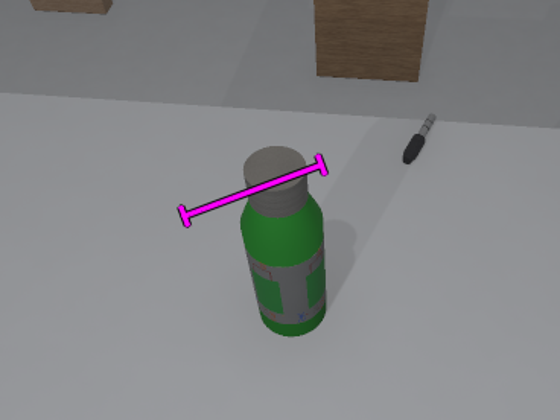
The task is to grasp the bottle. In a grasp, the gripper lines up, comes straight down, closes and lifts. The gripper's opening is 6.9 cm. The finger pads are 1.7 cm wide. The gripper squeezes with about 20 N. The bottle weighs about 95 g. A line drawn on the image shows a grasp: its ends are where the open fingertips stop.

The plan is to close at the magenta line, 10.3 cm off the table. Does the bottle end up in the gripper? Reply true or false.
true
